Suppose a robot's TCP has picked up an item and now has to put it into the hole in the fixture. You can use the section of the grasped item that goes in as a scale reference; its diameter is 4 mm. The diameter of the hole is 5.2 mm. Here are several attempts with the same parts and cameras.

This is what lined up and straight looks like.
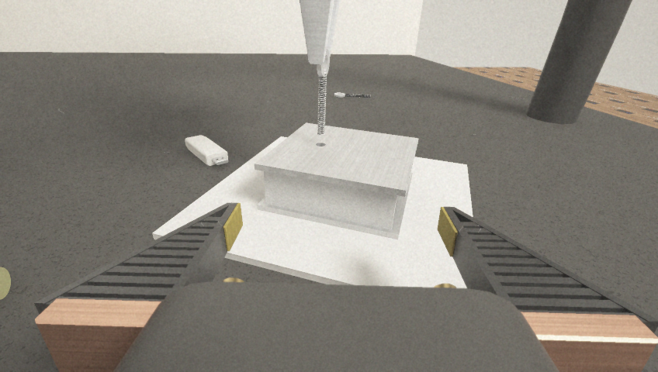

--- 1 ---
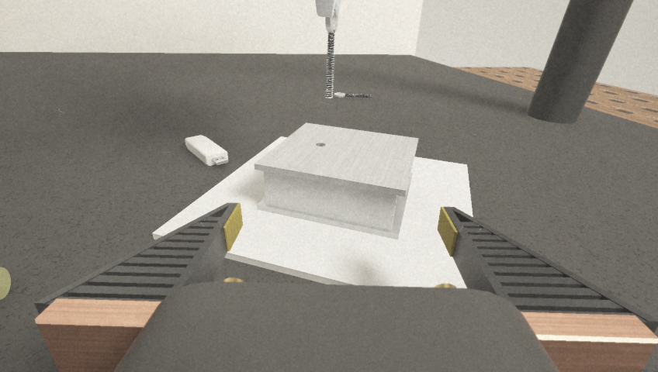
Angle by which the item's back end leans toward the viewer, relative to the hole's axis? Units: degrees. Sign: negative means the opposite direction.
-2.6
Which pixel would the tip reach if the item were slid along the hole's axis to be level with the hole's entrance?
(327, 144)
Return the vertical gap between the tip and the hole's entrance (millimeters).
25

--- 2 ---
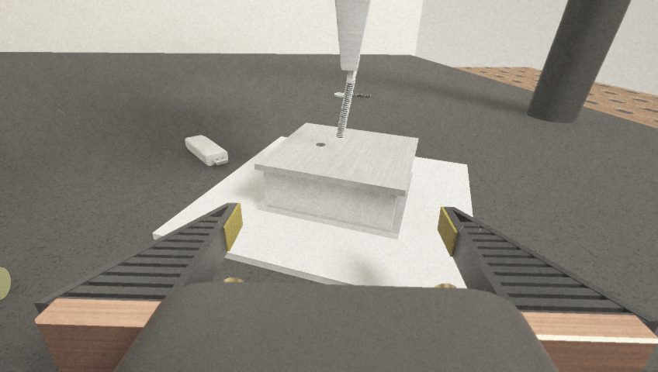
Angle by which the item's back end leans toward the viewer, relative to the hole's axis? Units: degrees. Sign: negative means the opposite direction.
11.2
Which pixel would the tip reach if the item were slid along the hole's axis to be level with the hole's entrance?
(339, 148)
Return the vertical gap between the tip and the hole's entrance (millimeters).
6

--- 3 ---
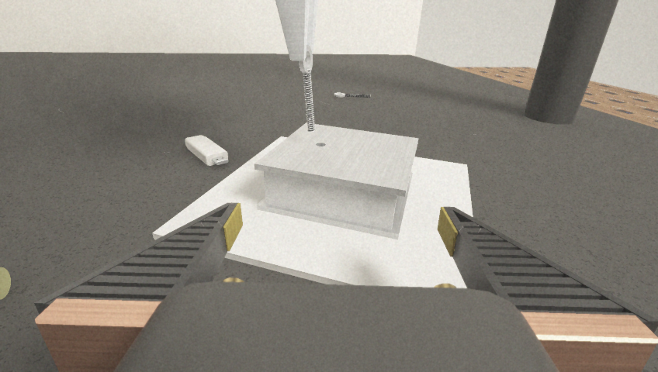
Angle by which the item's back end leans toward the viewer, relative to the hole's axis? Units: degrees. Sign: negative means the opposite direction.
0.7
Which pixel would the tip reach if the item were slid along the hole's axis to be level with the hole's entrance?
(311, 143)
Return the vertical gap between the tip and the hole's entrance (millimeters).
7

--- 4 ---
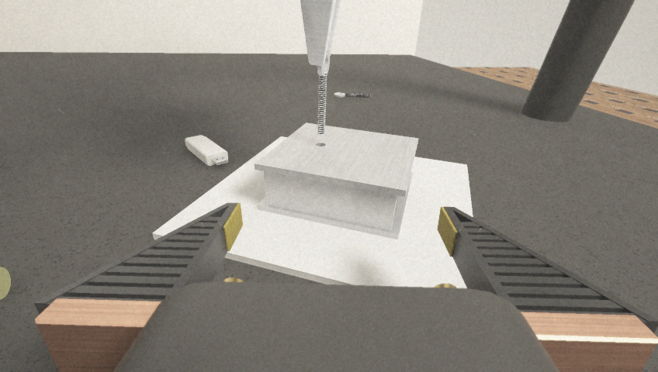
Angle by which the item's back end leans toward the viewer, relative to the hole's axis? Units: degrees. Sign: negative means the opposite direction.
-0.1
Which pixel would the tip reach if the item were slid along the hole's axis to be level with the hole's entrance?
(320, 144)
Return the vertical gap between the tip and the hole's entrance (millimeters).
6

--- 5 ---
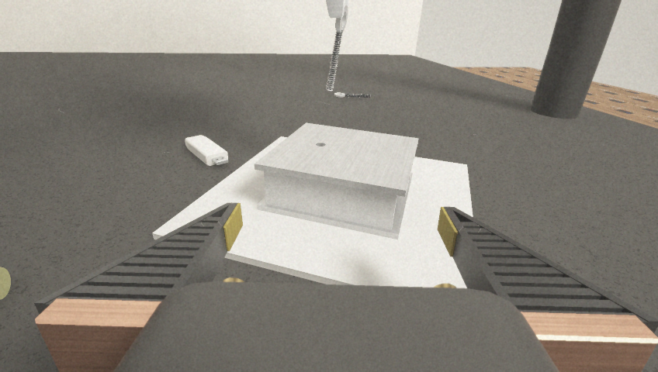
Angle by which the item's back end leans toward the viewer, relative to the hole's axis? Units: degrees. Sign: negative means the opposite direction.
0.8
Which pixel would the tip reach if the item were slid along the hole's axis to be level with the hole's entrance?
(327, 132)
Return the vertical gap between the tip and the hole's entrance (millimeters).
24

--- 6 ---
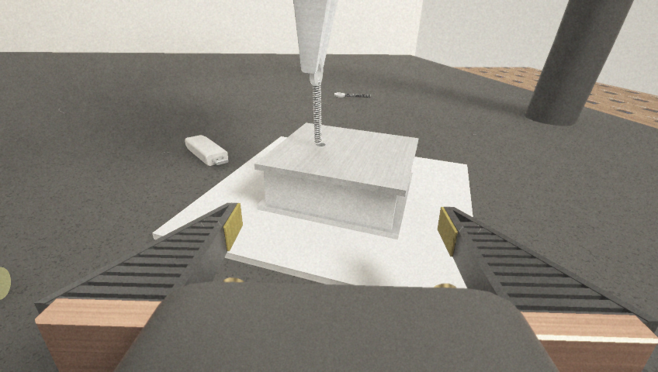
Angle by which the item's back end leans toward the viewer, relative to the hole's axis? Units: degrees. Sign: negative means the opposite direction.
1.8
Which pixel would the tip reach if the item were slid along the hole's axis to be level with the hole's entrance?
(318, 146)
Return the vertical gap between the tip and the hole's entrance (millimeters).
2

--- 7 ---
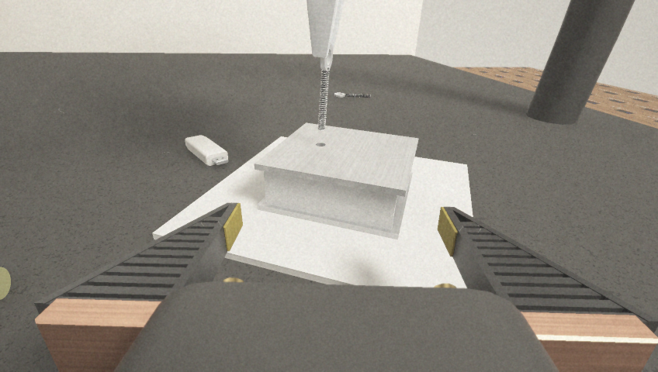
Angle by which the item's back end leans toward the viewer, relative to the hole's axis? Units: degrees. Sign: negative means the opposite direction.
-1.2
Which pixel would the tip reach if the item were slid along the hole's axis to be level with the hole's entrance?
(321, 144)
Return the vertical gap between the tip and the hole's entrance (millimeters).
8
